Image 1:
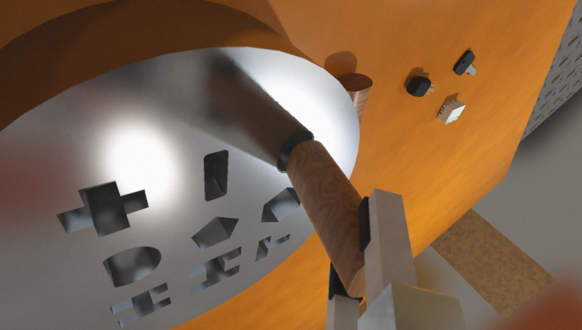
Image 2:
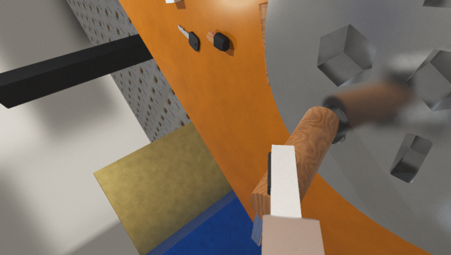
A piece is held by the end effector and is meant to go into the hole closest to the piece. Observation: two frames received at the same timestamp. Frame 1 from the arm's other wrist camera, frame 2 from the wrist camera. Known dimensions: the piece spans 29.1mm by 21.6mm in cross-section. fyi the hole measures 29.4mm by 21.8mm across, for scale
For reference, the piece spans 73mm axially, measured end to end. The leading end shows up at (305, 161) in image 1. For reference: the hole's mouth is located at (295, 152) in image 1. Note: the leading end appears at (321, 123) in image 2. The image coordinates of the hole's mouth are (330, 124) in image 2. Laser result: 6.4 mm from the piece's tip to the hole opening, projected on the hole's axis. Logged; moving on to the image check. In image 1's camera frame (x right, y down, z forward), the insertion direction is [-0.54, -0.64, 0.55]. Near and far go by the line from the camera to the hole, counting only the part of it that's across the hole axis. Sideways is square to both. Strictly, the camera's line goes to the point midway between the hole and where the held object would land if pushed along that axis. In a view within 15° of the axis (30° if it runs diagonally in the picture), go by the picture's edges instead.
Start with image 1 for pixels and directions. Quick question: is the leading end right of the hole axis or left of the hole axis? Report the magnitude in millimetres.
right, 0.9 mm
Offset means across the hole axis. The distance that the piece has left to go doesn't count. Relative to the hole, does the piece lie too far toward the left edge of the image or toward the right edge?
It lies too far toward the right edge.
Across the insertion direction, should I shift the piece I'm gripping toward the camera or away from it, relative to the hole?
I should shift it toward the camera.
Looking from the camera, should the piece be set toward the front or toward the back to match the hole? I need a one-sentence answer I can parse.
It should be set toward the front.
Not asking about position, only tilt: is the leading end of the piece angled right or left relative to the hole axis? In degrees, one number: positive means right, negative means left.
7
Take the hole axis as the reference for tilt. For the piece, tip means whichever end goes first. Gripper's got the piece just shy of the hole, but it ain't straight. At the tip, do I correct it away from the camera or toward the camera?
Toward
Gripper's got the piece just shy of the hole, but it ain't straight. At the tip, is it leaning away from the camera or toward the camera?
Away
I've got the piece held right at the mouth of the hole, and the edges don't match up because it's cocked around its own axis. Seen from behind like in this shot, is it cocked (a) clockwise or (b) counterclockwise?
a
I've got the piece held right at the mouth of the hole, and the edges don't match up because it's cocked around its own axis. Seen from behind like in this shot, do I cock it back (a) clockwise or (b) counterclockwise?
b
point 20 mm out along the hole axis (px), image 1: (316, 176)
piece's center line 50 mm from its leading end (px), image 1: (347, 230)
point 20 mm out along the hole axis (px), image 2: (312, 138)
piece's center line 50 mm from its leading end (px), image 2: (288, 178)
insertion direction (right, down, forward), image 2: [0.77, -0.45, 0.45]
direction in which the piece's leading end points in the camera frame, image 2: [0.58, -0.62, 0.54]
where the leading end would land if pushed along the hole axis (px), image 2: (326, 119)
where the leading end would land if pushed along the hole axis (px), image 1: (299, 154)
